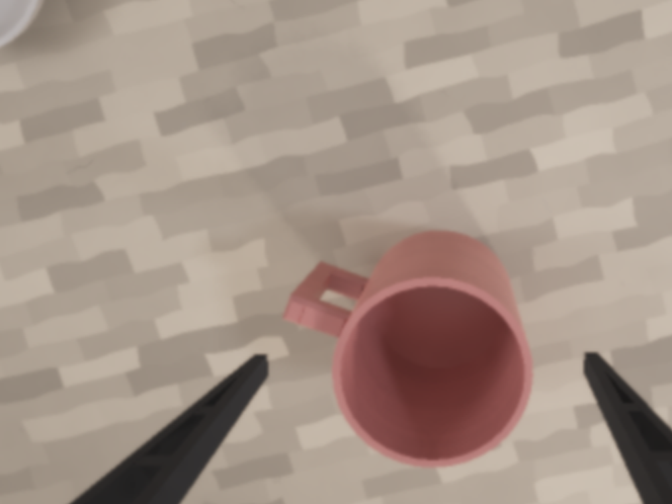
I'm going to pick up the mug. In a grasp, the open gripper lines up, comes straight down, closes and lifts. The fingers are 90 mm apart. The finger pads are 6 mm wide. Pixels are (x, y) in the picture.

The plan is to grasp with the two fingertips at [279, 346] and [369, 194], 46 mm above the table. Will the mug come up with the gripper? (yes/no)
yes
